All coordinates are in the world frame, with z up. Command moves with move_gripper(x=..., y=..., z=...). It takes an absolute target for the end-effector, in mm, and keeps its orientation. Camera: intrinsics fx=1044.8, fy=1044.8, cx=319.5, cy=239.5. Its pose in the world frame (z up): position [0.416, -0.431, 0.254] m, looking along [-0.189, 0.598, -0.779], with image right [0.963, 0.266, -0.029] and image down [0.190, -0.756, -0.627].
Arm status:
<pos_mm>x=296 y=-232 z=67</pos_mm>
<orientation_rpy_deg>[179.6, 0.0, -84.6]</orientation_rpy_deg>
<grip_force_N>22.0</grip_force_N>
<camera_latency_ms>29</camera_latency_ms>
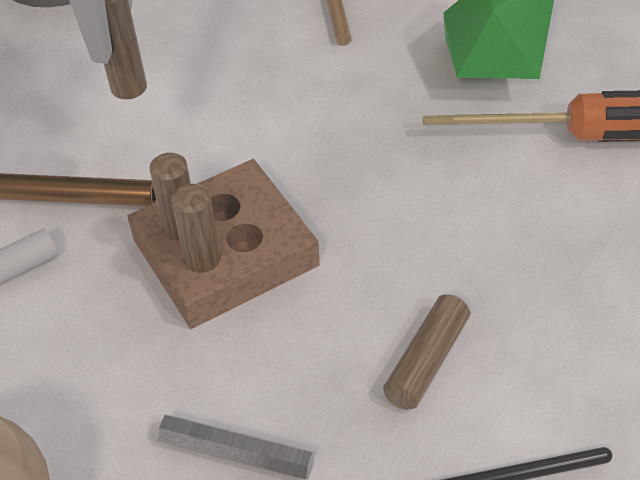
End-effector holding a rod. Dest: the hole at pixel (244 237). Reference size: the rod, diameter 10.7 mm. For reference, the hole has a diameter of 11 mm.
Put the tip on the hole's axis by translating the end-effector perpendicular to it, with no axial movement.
move_gripper(x=334, y=-251, z=67)
